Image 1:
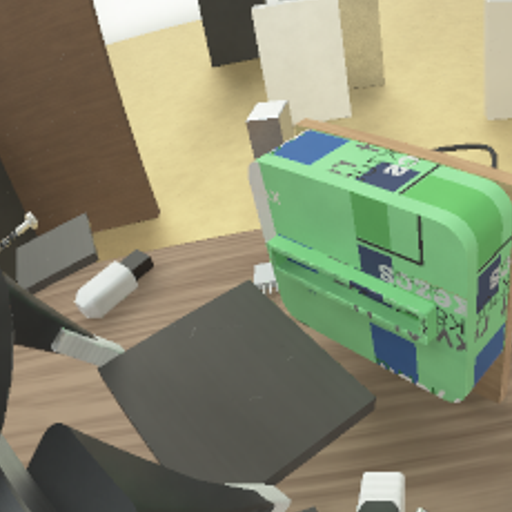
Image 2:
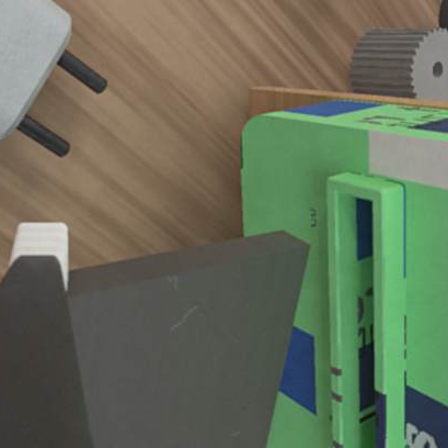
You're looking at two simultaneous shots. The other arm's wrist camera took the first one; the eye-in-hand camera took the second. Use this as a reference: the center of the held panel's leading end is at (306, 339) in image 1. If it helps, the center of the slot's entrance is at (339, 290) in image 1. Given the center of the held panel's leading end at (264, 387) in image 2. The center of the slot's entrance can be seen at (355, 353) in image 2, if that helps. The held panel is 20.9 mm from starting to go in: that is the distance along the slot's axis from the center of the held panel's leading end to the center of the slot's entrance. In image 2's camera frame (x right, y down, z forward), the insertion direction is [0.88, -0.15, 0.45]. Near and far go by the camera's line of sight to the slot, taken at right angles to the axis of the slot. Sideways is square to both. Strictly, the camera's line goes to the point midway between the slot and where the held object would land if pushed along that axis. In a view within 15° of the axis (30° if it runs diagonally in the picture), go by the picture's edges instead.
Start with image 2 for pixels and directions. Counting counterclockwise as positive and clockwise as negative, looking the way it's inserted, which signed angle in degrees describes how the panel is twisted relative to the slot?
-10°
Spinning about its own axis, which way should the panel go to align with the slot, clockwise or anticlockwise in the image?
It should go anticlockwise.
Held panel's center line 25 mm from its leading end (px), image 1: (246, 378)
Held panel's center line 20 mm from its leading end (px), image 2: (191, 415)
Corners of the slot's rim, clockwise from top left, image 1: (271, 250), (418, 318), (419, 337), (276, 267)
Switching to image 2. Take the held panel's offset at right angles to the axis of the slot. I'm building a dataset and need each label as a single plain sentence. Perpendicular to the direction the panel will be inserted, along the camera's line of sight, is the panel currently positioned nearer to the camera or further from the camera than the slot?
It is positioned further from the camera.
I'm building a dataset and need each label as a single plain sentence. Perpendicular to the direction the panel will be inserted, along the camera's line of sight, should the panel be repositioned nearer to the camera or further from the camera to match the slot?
It should be repositioned nearer to the camera.
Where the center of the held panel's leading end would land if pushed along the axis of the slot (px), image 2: (336, 355)
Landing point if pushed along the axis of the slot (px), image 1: (347, 303)
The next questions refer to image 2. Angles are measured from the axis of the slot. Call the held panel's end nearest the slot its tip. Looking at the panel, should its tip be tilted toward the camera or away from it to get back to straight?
toward
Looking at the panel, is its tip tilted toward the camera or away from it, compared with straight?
away
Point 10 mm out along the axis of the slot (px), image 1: (320, 306)
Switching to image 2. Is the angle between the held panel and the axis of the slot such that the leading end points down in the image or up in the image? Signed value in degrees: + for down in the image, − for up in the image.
+2
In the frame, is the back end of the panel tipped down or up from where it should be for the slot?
up
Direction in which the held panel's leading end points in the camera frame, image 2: [0.84, -0.04, 0.54]
